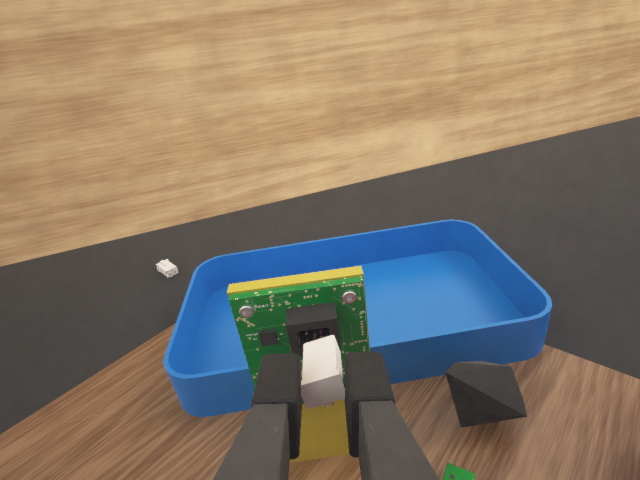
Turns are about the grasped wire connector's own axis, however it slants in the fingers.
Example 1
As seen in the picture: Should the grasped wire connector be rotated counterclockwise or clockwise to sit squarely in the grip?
clockwise
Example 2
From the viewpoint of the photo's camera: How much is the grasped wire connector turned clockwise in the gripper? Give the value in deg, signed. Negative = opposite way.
-17.8
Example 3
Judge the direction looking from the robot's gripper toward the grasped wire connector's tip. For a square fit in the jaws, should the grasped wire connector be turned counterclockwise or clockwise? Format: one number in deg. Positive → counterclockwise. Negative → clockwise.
-17.8
